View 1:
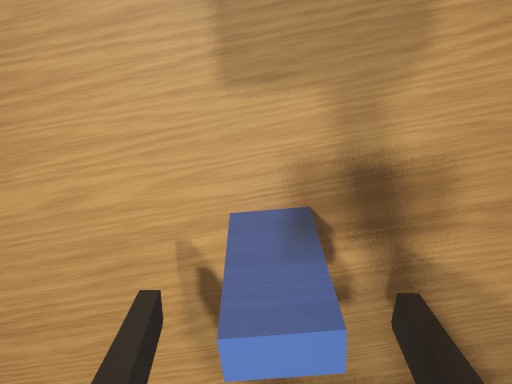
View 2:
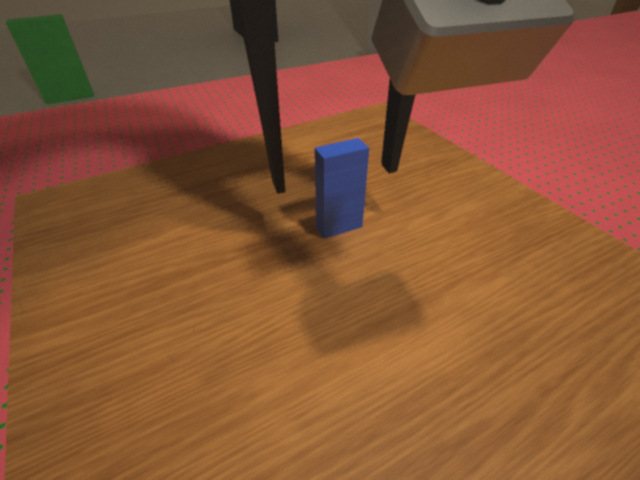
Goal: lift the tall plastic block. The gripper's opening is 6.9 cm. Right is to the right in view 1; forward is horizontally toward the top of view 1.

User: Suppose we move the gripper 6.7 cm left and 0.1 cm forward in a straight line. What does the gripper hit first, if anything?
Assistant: The tall plastic block
